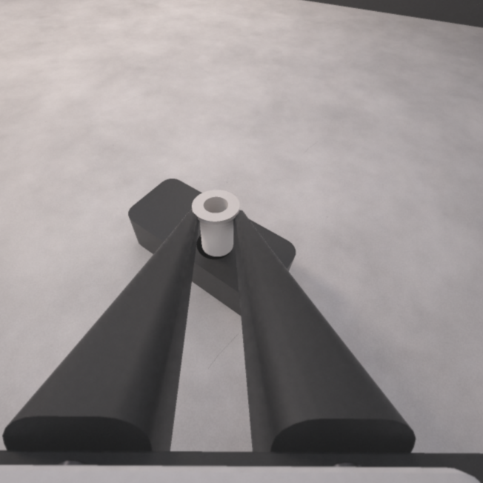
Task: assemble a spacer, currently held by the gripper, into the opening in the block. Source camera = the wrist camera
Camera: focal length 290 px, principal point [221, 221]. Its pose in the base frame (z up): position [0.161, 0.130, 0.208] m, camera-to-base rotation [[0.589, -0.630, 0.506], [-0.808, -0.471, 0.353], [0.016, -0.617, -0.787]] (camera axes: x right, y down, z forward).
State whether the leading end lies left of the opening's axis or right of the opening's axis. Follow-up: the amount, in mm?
1.7 mm right

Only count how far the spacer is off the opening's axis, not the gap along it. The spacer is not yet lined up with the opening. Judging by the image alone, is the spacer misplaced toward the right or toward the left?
Toward the right

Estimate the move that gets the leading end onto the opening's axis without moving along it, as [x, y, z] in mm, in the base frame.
[-0.1, 2.1, 0.0]

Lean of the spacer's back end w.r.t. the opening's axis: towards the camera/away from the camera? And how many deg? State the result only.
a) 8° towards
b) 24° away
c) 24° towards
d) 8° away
d

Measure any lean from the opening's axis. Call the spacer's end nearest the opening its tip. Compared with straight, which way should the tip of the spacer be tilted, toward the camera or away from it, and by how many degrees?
Away from the camera, 8°

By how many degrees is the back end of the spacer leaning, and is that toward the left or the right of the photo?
2°, toward the left.

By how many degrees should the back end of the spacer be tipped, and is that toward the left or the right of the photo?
2°, toward the right.

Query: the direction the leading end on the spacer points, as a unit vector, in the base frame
[-0.09, -0.11, -0.99]

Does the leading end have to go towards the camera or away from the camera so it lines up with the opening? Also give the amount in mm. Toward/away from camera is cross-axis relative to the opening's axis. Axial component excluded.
1.2 mm away

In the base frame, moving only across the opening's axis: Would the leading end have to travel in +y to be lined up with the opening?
Yes
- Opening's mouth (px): [214, 243]
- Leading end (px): [217, 244]
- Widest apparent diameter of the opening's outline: 36 px
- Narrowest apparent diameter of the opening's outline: 30 px
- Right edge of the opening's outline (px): [232, 243]
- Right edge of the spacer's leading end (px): [233, 243]
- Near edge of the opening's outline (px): [214, 259]
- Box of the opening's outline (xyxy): [196, 229, 232, 259]
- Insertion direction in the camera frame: [-0.02, 0.62, 0.79]
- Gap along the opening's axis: 1.4 mm
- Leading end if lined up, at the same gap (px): [214, 242]
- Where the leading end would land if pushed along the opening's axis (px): [217, 245]
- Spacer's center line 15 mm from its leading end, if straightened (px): [217, 228]
